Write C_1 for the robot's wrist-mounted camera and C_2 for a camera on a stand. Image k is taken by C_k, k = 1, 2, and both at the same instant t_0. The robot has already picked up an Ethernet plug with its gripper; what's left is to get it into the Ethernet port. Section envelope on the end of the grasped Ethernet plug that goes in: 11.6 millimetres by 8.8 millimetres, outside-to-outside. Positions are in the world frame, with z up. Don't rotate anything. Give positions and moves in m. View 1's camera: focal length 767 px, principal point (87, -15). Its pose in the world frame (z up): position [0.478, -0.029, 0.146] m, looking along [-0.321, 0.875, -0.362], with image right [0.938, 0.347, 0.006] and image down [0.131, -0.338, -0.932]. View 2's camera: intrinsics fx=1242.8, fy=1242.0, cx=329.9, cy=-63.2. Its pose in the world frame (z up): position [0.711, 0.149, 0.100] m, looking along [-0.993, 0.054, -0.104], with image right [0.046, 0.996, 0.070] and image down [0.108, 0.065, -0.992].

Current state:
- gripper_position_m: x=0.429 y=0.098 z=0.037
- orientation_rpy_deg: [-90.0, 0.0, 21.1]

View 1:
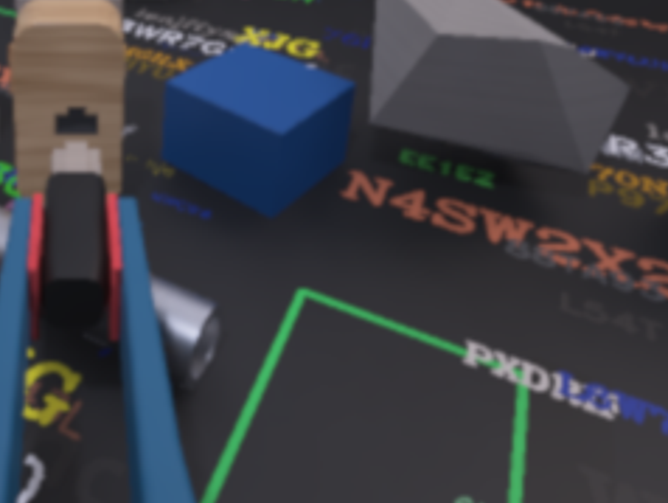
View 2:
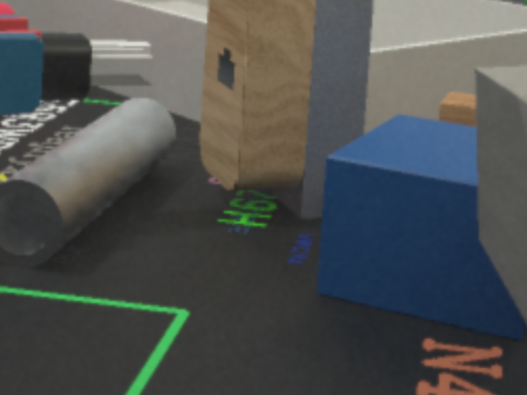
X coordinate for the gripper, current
0.429 m
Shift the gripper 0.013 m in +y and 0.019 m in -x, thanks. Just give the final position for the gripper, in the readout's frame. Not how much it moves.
x=0.410 y=0.111 z=0.037
